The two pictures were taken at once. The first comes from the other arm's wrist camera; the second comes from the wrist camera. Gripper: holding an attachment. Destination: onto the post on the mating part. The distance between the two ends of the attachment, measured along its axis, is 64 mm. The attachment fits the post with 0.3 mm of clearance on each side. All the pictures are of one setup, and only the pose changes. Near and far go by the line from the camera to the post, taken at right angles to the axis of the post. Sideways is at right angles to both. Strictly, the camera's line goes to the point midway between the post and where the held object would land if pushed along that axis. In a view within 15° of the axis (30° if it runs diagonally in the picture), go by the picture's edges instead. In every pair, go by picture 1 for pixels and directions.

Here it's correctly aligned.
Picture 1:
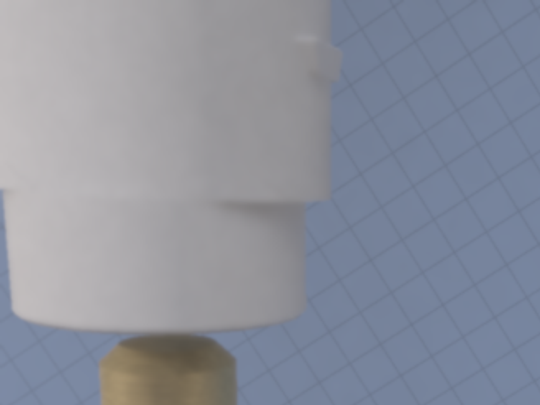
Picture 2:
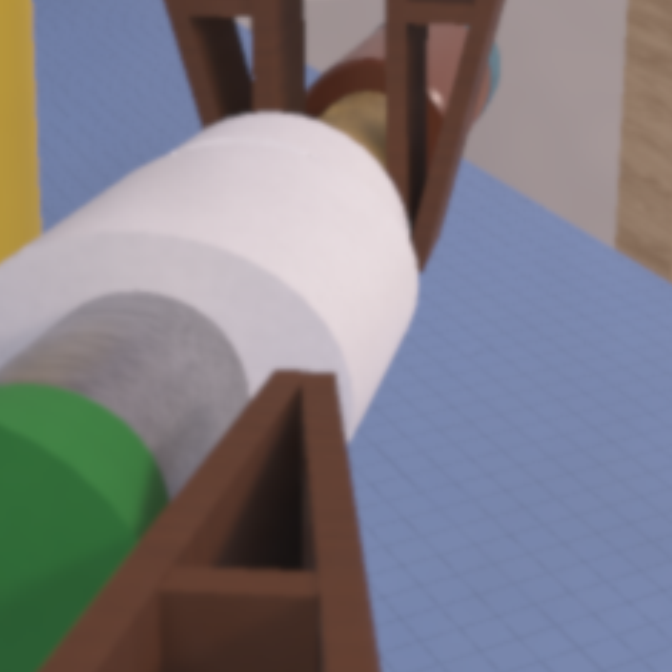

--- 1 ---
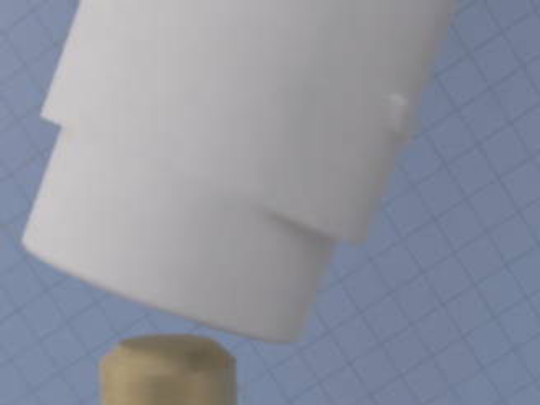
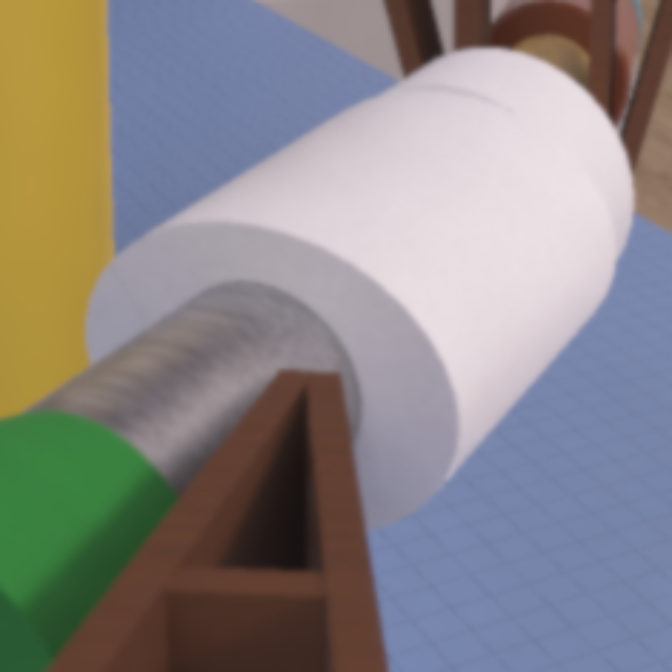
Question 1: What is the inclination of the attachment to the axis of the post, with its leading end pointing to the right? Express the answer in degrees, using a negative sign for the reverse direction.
-21
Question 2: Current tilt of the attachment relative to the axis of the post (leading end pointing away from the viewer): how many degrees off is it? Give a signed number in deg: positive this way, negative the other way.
-1
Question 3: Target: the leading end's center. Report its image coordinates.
(167, 293)

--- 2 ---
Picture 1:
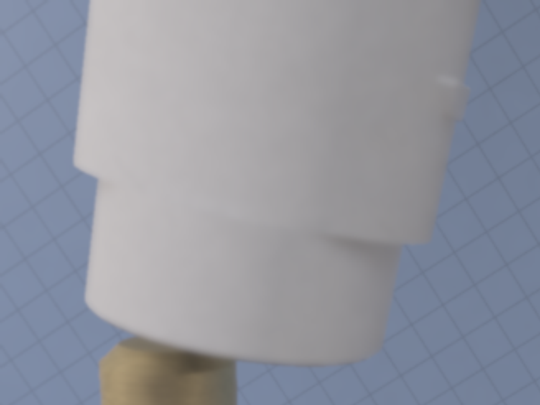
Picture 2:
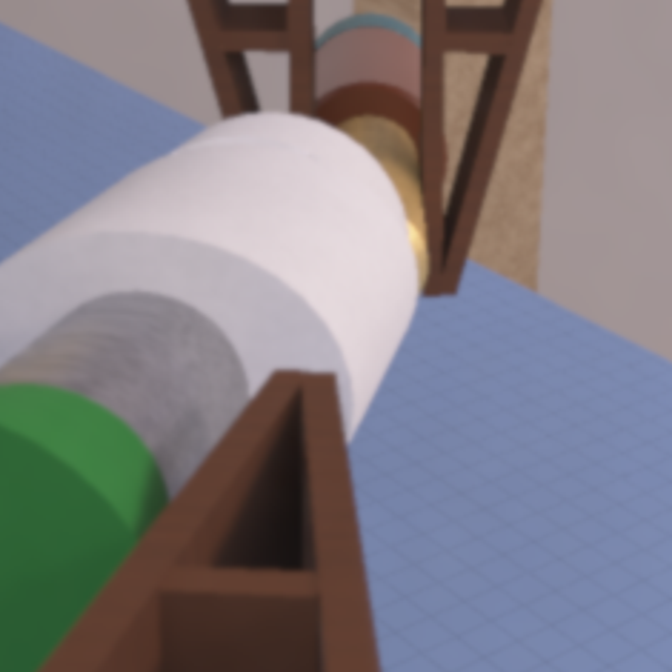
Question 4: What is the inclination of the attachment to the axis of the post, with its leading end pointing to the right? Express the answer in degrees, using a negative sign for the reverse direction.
-9
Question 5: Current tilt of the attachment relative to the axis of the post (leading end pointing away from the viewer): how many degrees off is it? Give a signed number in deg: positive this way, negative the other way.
5
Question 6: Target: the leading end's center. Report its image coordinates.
(240, 321)
